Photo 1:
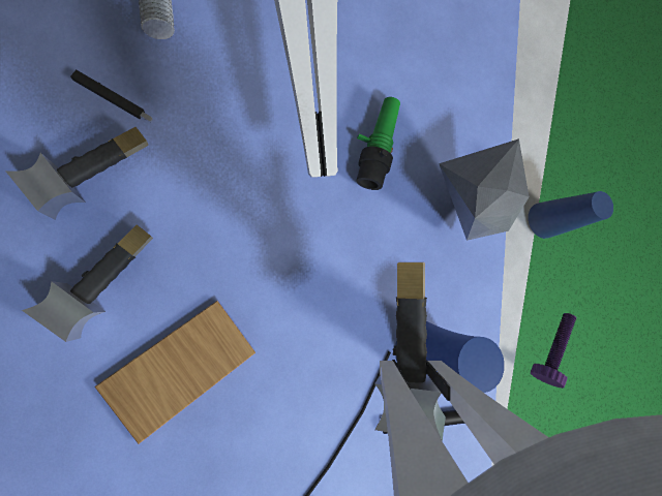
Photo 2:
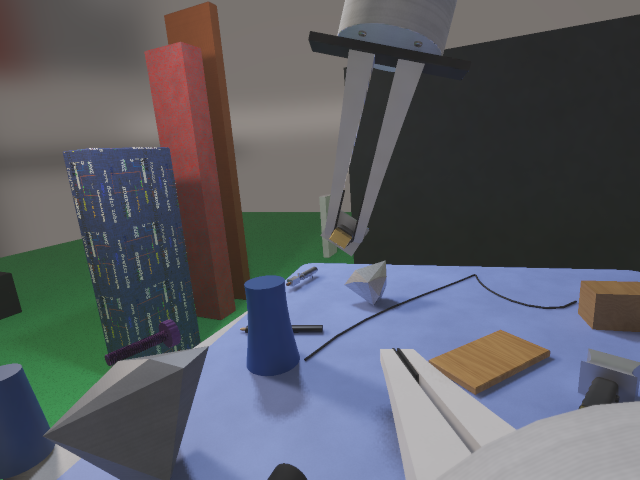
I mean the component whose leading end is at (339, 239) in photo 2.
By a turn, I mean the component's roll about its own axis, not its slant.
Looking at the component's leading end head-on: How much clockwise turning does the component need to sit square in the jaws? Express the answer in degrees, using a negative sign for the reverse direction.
-20

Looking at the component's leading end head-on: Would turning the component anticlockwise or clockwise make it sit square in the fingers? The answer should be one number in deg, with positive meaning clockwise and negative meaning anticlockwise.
-20

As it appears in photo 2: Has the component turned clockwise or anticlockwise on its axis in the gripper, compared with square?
clockwise
